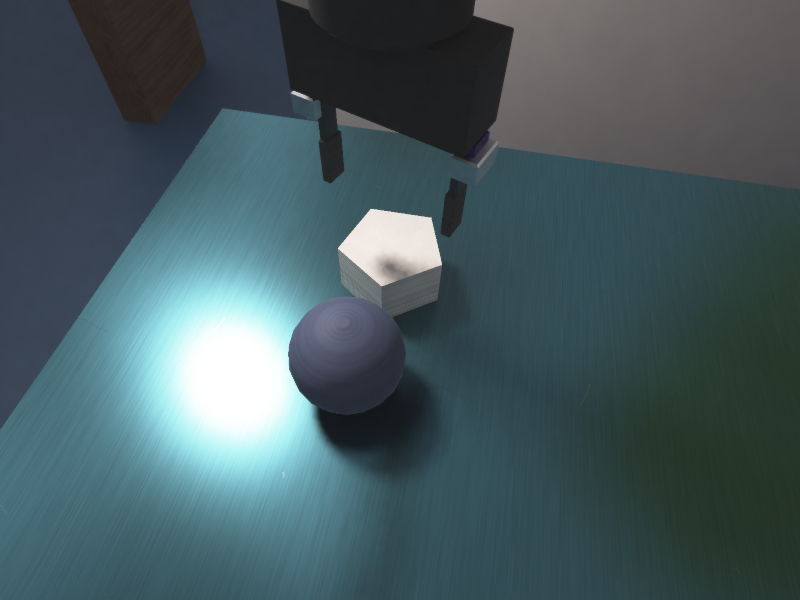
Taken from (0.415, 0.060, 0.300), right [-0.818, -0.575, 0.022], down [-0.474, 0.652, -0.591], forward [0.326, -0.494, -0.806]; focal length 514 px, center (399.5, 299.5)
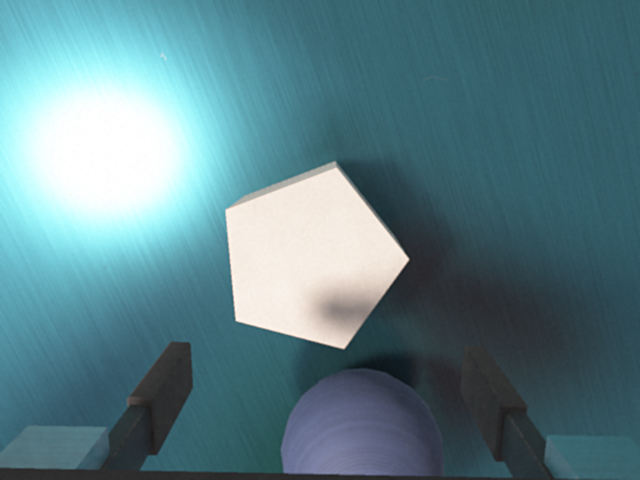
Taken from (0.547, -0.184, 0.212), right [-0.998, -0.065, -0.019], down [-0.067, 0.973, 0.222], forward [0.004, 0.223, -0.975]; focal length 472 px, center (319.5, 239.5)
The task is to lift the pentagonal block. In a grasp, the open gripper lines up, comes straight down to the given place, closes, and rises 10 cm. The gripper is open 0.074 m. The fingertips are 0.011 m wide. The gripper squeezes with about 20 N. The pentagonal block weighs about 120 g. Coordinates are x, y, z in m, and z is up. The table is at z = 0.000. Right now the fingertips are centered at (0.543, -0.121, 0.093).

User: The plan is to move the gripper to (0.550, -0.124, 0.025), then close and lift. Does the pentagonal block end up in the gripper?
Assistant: Yes

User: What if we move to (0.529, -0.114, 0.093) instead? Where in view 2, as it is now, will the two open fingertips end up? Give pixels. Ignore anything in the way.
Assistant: (244, 393) and (510, 397)

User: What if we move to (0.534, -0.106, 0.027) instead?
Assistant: (259, 324) and (436, 326)

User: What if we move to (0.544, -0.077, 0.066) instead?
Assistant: (212, 440) and (421, 444)

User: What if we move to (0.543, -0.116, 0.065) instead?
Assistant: (216, 338) and (436, 341)
